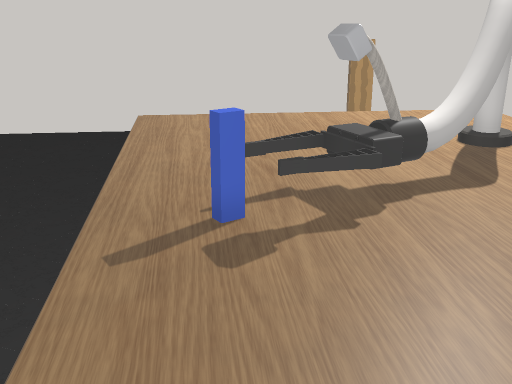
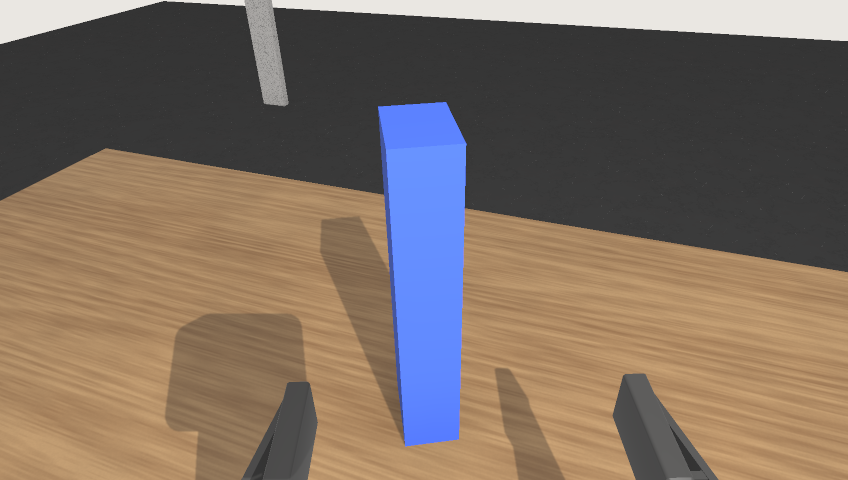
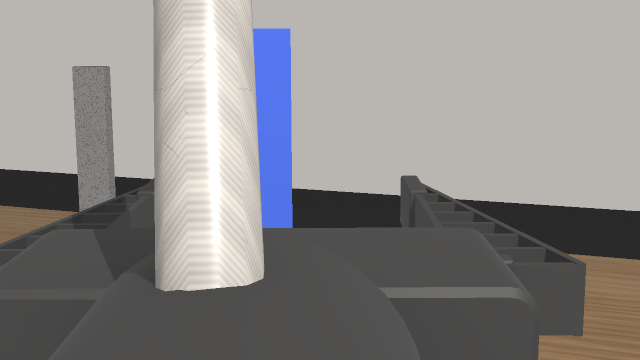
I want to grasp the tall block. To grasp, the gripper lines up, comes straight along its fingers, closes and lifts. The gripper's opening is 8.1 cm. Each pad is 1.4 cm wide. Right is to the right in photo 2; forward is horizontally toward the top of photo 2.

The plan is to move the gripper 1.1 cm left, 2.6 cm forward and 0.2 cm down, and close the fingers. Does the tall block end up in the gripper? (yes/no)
no

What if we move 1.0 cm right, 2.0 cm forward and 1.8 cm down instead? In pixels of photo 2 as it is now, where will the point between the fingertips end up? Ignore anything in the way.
(491, 384)

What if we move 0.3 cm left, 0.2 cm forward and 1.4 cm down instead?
(454, 426)
